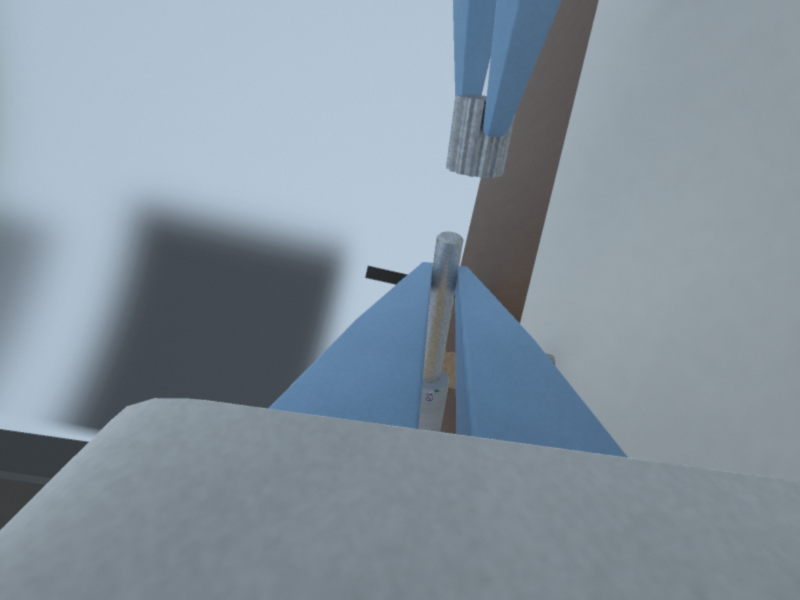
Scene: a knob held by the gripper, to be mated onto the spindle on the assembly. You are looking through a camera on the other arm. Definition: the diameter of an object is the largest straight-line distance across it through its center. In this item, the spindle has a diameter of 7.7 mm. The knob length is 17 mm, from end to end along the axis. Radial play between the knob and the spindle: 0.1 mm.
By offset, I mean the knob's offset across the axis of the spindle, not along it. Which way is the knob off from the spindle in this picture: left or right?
right
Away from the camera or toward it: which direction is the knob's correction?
Toward the camera.
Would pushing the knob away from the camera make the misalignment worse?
Yes
